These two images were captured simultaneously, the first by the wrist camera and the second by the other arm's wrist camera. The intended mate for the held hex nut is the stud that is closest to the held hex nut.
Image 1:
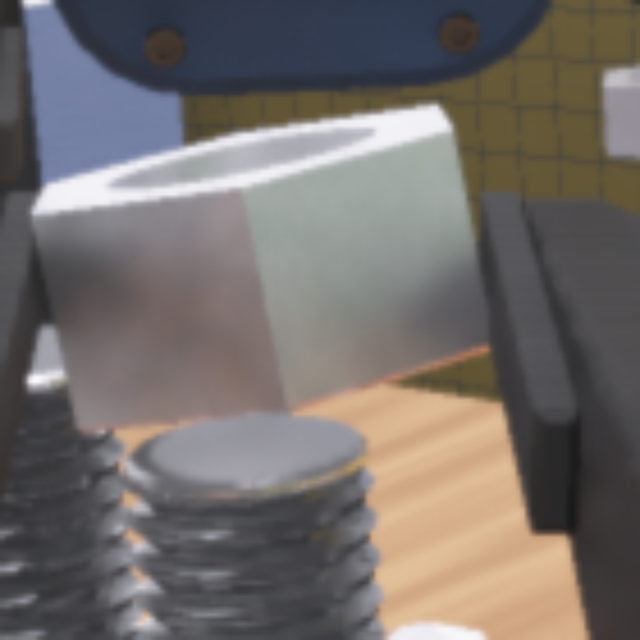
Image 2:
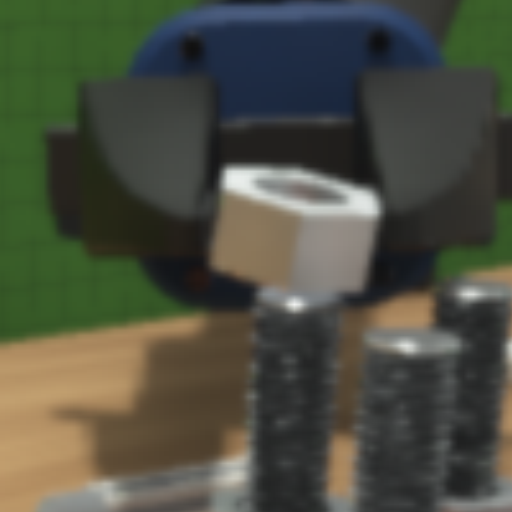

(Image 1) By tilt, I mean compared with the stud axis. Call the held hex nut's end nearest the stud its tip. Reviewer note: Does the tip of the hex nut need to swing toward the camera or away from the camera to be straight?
The tip needs to swing 5° away from the camera.
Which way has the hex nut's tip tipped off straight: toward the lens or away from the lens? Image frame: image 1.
Toward the lens, by 5°.
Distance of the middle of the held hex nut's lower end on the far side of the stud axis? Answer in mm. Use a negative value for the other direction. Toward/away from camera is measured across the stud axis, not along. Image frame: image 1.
0.6
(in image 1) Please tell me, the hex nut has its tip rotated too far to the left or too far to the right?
Too far to the right.
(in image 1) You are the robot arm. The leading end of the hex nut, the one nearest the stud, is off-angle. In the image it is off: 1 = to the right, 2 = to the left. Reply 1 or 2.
1
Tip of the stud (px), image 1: (245,447)
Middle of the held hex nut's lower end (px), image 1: (285,370)
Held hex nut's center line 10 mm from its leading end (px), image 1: (242,162)
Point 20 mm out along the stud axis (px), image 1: (208,25)
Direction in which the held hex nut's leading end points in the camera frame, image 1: [0.20, 0.97, 0.14]
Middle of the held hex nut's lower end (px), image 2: (285,269)
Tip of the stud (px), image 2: (299,295)
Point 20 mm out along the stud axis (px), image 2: (311,136)
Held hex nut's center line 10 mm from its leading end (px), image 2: (300,192)
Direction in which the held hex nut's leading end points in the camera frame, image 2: [-0.16, 0.89, 0.43]
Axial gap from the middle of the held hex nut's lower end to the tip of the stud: 3.4 mm
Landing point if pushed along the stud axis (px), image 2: (283,295)
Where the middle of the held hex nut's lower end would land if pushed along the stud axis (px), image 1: (291,439)
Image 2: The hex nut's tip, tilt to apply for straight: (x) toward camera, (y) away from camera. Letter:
x
